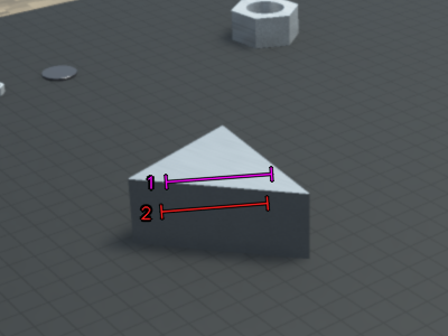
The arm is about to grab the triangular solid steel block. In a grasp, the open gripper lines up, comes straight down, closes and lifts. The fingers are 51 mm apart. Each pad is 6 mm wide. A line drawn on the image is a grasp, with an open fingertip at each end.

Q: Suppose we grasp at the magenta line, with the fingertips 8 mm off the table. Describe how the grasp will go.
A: It slips out of the fingers as they lift.
